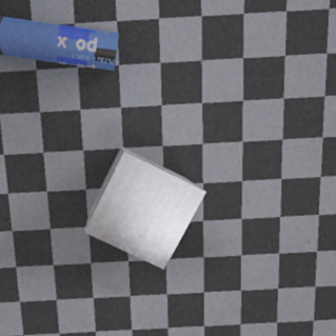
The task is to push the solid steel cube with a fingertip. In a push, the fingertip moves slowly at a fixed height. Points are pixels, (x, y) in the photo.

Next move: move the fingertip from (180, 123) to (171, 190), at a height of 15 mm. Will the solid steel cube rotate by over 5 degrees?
Yes.
